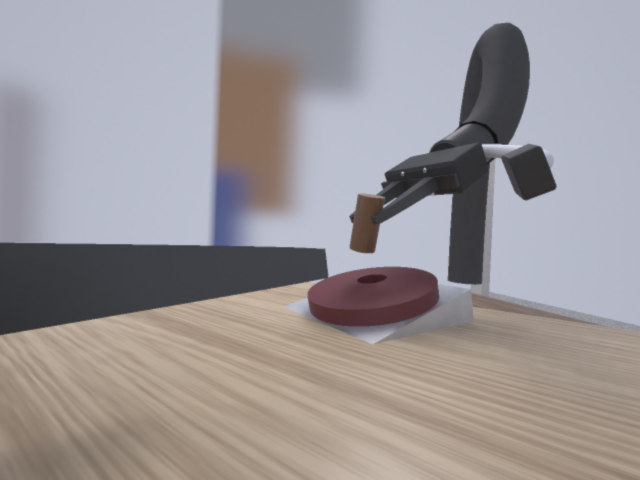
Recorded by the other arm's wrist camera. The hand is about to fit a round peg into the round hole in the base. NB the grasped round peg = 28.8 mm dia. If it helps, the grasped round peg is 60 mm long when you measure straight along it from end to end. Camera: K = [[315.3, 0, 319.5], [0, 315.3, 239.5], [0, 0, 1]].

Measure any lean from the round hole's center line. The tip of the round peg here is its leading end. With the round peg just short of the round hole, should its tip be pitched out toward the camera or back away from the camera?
Out toward the camera
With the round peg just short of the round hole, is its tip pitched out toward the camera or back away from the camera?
Back away from the camera
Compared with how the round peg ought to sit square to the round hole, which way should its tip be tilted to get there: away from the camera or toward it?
Toward it
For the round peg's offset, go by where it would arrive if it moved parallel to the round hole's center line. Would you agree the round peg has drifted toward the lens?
No
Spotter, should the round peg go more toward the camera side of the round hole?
Yes
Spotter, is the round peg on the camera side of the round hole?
No
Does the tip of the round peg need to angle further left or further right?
Further right
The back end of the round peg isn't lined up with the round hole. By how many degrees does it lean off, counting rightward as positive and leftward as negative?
+17°
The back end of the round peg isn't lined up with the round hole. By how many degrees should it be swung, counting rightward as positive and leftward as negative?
-17°
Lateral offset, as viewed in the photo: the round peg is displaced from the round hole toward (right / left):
Left
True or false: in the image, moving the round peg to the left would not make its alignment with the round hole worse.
False
